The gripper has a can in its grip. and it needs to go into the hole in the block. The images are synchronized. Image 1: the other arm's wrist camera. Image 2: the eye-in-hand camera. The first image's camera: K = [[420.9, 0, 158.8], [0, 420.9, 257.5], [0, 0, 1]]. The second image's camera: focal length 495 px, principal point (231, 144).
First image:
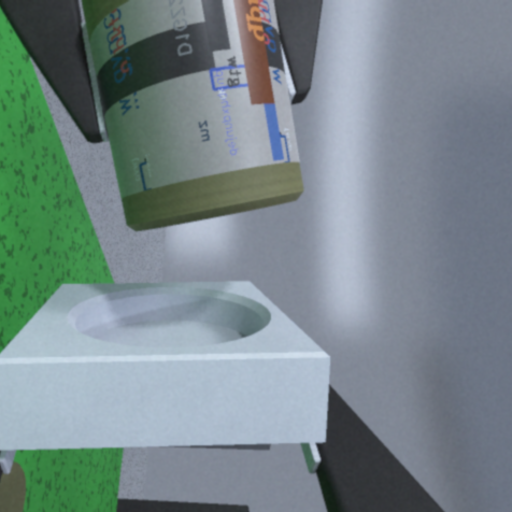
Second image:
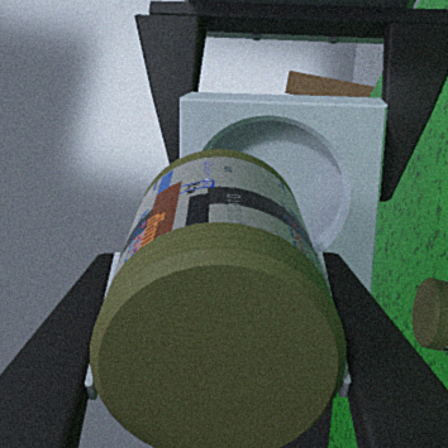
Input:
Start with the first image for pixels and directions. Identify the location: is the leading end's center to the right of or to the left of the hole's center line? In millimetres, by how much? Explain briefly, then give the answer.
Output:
Leading end at (213, 216), hole at (168, 310)
Gap along the axis ≈ 25.7 mm
Pushed straight in, it lands at (212, 308)
Its miss has a component of 44.2 px right
Scale that way ≈ 3.61 px/mm
Offset = 44.2 / 3.61 = 12.2 mm
Answer: right, 12.2 mm
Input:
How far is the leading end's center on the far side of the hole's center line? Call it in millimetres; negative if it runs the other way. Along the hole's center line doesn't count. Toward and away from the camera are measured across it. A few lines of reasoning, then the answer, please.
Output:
The first image: leading end at (213, 216), hole at (168, 310)
The second image: leading end at (219, 222), hole at (268, 194)
Let g be the gap along the axis, d the offset away from the first image's camera, and s the offset to the right in the first image
s ≈ 12.2 mm
In the first image it looks 25.1 mm out along the axis: 0.96 g + 0.29 d - 0.02 s = 25.1
In the second image it looks 12.0 mm out along the axis: 0.32 g + 0.94 d + 0.12 s = 12.0
Solving: g = 25.7 mm, d = 2.5 mm
Answer: 2.5
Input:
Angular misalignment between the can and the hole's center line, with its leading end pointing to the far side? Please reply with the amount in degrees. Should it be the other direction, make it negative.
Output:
-3
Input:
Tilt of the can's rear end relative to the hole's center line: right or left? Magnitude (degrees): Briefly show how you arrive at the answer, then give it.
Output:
Leading end at (213, 216)
50 mm back along its center line: (178, 25)
If it were straight, that would be at (215, 15)
The difference has a component of 36.9 px left
At about 3.96 px/mm, that's 36.9 / 3.96 = 9.3 mm
Its rear end leans asin(9.3 / 50) = 11° that way, so its leading end points right
Answer: left, 11°
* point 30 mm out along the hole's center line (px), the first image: (167, 200)
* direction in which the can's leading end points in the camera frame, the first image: [0.19, 0.98, 0.09]
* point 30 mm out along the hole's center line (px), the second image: (259, 226)
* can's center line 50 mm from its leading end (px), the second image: (218, 332)
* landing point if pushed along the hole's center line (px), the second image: (232, 195)
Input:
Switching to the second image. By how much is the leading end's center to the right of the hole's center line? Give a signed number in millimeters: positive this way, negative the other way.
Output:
-11.3
